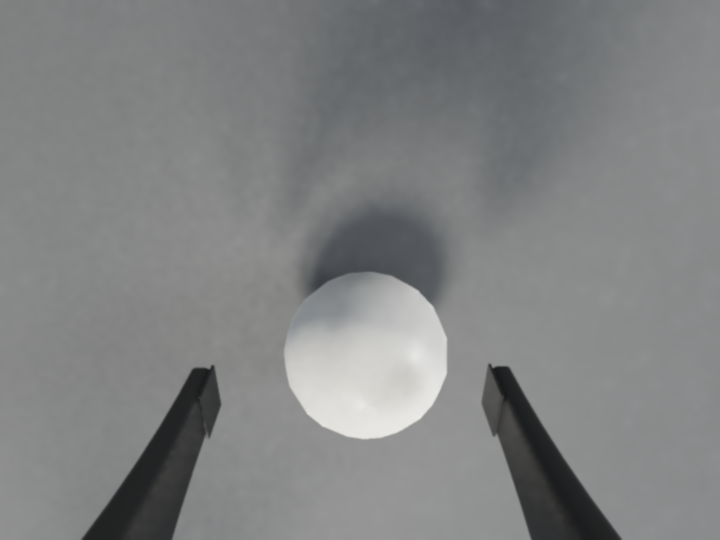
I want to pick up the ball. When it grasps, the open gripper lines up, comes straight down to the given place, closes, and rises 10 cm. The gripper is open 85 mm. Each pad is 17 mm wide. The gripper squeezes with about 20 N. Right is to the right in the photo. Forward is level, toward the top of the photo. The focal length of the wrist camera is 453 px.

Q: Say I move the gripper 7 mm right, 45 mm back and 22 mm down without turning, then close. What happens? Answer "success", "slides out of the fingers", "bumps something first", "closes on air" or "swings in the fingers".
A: slides out of the fingers
